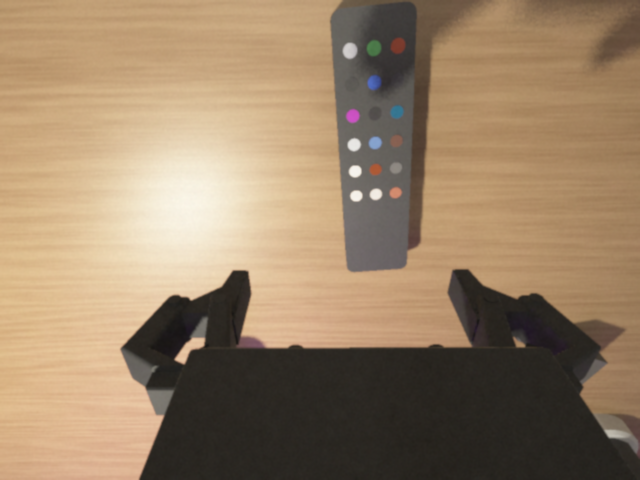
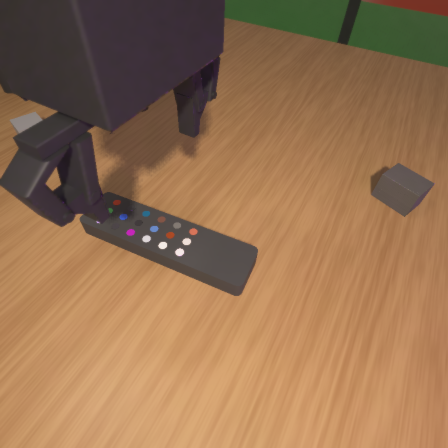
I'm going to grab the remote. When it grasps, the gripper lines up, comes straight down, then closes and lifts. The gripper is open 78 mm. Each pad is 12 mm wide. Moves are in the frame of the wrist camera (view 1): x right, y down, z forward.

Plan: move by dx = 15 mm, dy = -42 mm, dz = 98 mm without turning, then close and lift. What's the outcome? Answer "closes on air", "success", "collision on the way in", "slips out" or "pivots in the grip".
success

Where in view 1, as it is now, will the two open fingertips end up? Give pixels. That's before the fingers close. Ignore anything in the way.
(301, 201) and (419, 200)

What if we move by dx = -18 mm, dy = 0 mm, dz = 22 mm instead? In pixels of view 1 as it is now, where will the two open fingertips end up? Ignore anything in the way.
(220, 276) and (392, 275)

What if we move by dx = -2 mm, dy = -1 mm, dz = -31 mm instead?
(225, 289) and (478, 287)

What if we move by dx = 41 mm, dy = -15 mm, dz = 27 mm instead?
(349, 242) and (516, 242)

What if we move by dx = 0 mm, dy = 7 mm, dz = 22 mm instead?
(259, 292) and (432, 291)
